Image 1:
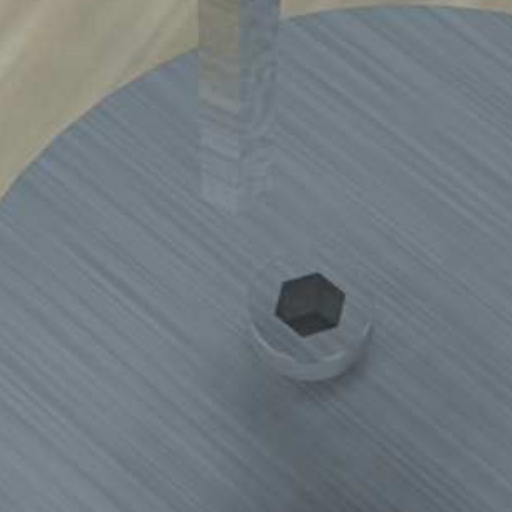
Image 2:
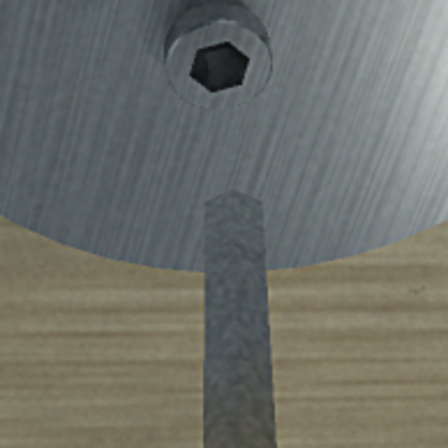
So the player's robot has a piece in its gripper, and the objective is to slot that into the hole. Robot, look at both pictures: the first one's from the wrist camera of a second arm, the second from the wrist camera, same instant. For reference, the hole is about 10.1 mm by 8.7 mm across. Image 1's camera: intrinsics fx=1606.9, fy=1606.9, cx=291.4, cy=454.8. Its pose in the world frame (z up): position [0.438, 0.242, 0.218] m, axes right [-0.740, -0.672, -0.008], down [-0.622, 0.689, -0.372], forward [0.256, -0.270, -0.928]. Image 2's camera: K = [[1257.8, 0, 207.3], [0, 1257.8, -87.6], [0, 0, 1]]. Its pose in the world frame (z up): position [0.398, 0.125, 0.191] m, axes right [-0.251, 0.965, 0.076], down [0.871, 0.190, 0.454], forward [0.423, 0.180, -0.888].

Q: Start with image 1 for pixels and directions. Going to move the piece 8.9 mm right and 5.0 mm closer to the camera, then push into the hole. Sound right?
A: No. Swing the piece's back end 3° left and 3° closer to the camera, pivoting on its tip. Turn it 15° clockwise, as seen from its back end. Then make that move, and guide it straight in.
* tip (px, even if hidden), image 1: (236, 185)
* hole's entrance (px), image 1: (310, 304)
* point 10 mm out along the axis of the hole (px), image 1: (310, 268)
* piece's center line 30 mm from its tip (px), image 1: (237, 20)
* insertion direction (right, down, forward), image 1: [0.01, 0.37, 0.93]
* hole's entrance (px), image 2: (219, 67)
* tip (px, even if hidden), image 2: (233, 212)
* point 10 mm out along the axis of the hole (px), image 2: (225, 104)
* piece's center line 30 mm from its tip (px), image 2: (237, 370)
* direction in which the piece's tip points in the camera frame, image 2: [0.00, -0.44, 0.90]
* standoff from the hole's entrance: 22.6 mm
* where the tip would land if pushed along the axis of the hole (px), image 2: (219, 119)
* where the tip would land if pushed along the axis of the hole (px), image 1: (242, 273)
